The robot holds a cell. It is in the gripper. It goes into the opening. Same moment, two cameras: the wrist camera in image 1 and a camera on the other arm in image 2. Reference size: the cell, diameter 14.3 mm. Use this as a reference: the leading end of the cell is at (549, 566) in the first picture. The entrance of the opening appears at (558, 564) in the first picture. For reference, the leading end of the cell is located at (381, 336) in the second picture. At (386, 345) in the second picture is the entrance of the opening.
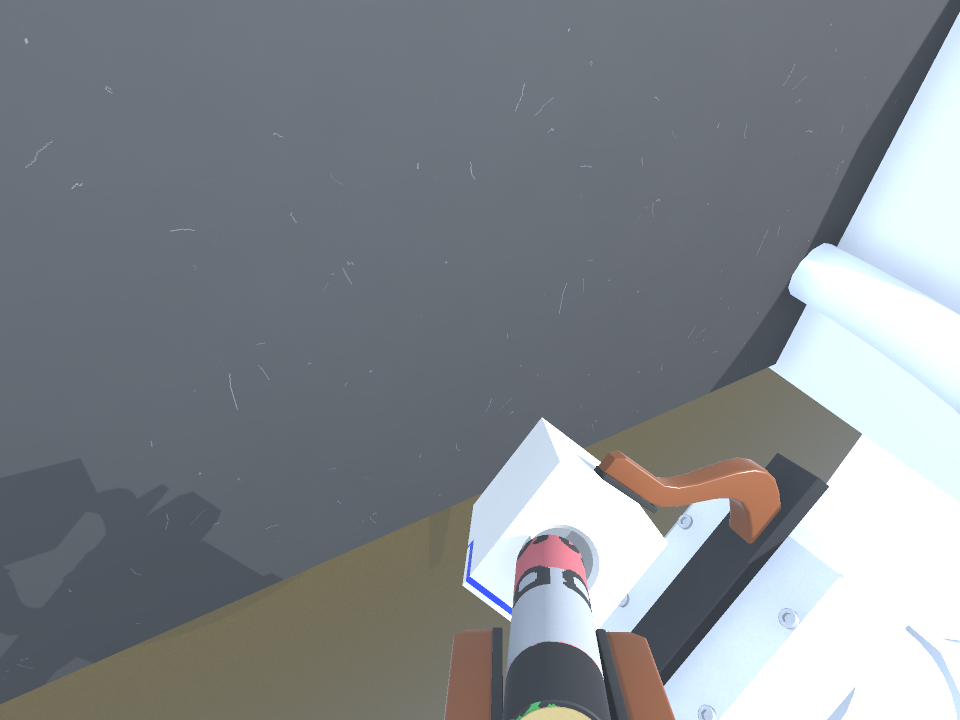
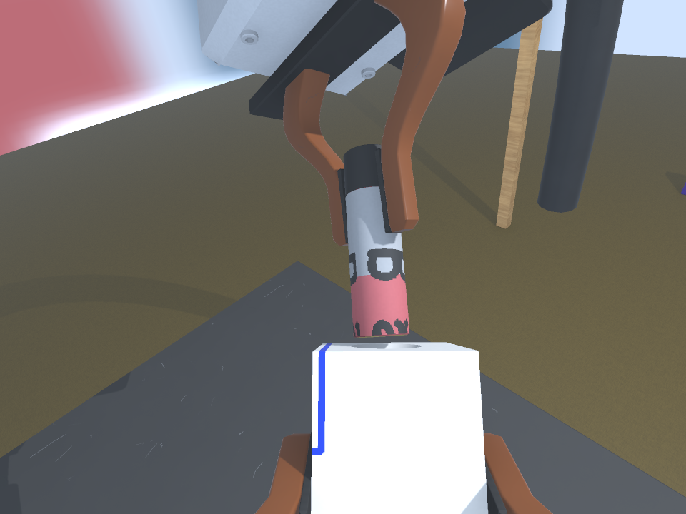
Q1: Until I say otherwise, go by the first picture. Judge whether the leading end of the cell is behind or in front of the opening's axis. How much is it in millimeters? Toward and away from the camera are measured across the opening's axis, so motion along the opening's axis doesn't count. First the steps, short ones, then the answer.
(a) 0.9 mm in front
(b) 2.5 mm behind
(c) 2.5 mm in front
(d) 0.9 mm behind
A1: The first picture: leading end at (549, 566), opening at (558, 564)
The second picture: leading end at (381, 336), opening at (386, 345)
Let g be the gap along the axis, d the offset away from the first picture's camera, and s the offset to the right in the first picture
s ≈ -2.0 mm
In the first picture it looks 0.1 mm out along the axis: 0.43 g + 0.9 d + 0.02 s = 0.1
In the second picture it looks 2.3 mm out along the axis: 1.0 g - 0.06 d - 0.04 s = 2.3
Solving: g = 2.2 mm, d = -0.9 mm
Answer: a

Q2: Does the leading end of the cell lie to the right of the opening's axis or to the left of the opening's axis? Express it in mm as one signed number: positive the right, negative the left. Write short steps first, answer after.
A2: Leading end at (549, 566), opening at (558, 564)
Gap along the axis ≈ 2.2 mm
Pushed straight in, it lands at (548, 561)
Its miss has a component of 9.1 px to the left
Scale that way ≈ 4.63 px/mm
Offset = 9.1 / 4.63 = 2.0 mm
Answer: -2.0

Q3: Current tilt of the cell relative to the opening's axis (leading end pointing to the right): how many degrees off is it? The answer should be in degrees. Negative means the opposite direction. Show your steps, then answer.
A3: Leading end at (549, 566)
30 mm back along its center line: (553, 655)
If it were straight, that would be at (567, 653)
The difference has a component of 13.7 px to the left
At about 6.33 px/mm, that's 13.7 / 6.33 = 2.2 mm
Its back end leans asin(2.2 / 30) = 4° that way, so its leading end points to the right
Answer: 4
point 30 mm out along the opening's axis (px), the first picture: (578, 648)
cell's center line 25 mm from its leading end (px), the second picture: (374, 241)
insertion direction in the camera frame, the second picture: [0.01, 0.99, -0.17]
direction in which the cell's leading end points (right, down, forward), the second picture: [0.06, 0.97, -0.22]
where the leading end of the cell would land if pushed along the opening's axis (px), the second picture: (381, 345)
